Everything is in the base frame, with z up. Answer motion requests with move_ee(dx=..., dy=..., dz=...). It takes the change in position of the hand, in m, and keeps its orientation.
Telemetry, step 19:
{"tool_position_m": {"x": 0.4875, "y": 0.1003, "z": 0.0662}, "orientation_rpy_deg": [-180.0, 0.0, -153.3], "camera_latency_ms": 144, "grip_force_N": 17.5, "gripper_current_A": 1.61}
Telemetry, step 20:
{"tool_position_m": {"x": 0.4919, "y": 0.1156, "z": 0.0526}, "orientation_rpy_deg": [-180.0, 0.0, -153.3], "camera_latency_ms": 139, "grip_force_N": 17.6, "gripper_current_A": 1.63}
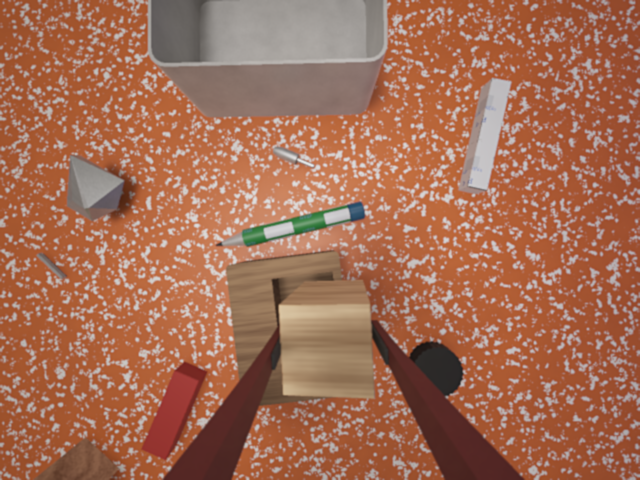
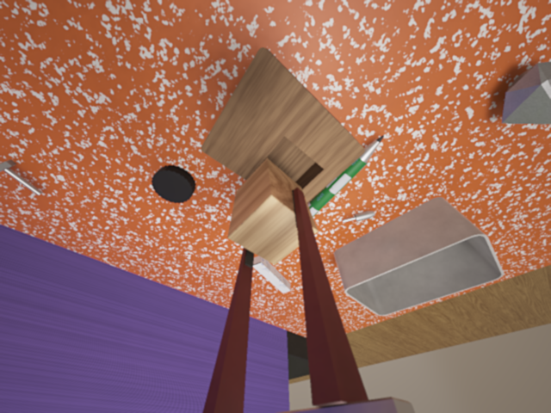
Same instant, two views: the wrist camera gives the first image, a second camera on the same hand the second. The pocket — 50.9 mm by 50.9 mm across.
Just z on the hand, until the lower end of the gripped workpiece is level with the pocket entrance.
move_ee(dx=0.0000, dy=0.0000, dz=-0.0062)
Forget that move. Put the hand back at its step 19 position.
move_ee(dx=-0.0044, dy=-0.0153, dz=0.0136)
